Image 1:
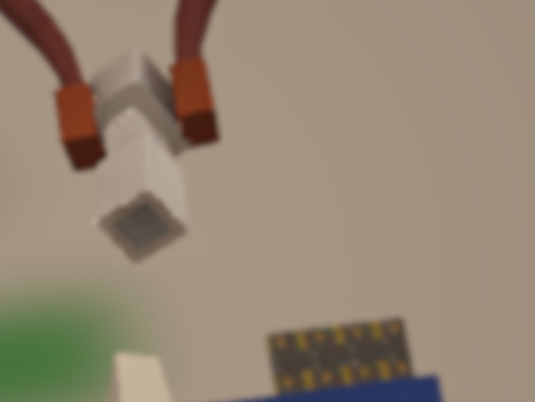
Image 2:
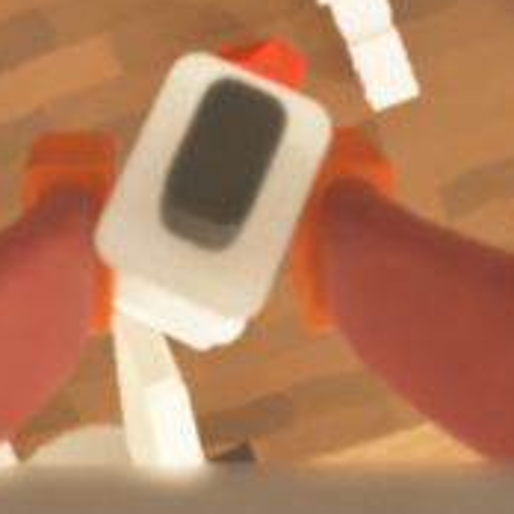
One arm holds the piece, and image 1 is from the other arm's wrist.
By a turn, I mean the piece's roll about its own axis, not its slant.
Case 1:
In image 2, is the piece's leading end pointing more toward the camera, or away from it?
away
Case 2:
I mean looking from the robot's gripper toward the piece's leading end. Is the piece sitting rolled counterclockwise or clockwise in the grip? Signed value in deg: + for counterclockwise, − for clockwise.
-25.5
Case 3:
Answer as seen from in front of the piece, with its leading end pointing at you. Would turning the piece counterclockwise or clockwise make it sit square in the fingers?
clockwise
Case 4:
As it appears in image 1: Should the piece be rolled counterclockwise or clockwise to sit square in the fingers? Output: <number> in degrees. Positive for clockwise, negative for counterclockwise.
25.5
